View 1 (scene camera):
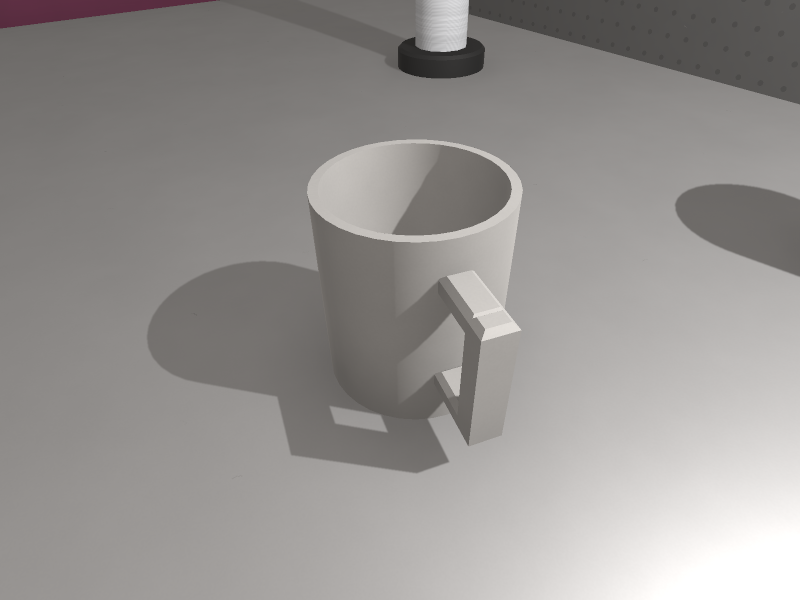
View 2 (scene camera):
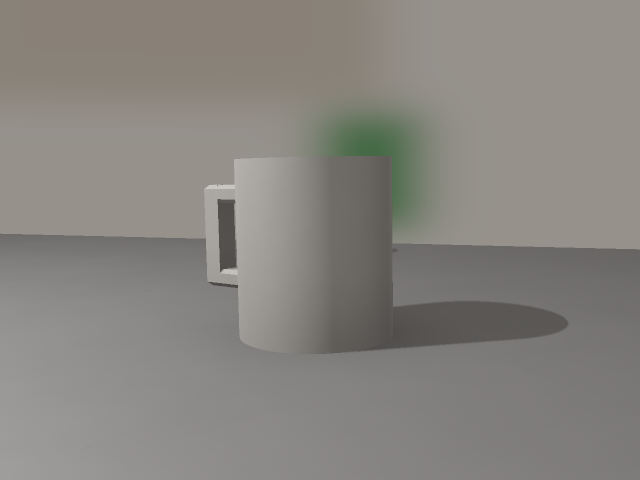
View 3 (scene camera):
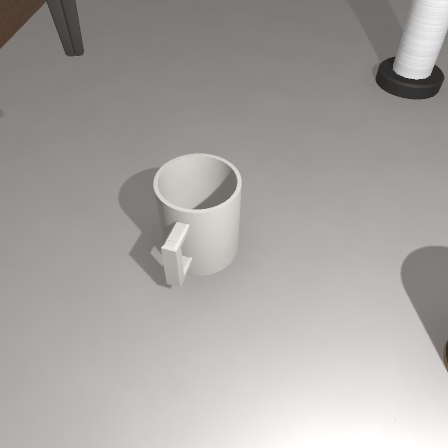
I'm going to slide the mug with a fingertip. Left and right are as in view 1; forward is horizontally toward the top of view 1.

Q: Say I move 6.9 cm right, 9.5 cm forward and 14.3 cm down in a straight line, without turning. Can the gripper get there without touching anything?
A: No
